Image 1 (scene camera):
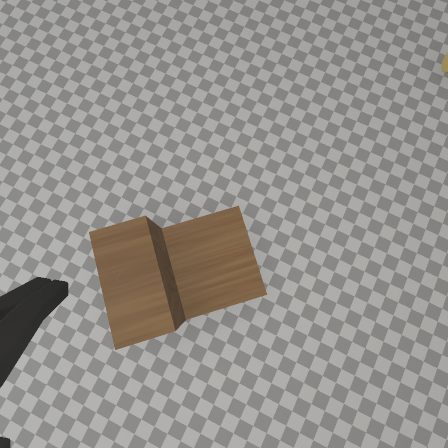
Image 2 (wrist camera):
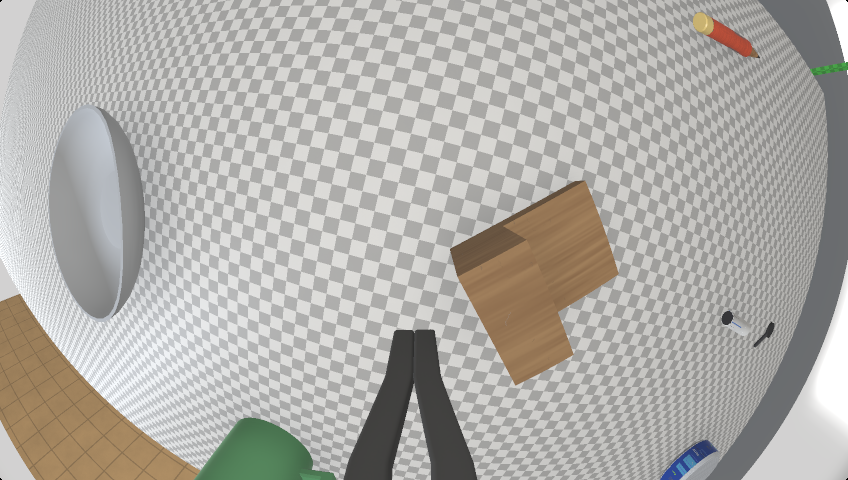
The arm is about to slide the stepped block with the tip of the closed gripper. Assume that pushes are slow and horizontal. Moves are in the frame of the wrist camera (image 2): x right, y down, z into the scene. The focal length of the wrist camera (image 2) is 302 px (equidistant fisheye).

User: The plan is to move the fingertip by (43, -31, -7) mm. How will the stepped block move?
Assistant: It slides, and turns clockwise by about 25° (seen from above).

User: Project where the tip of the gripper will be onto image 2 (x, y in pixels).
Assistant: (514, 270)

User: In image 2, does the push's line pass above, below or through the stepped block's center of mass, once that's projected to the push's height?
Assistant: Above it

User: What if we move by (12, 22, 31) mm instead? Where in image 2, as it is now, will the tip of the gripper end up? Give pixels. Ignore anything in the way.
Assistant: (437, 354)

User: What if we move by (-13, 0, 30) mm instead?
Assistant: (393, 318)

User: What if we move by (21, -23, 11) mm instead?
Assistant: (459, 283)
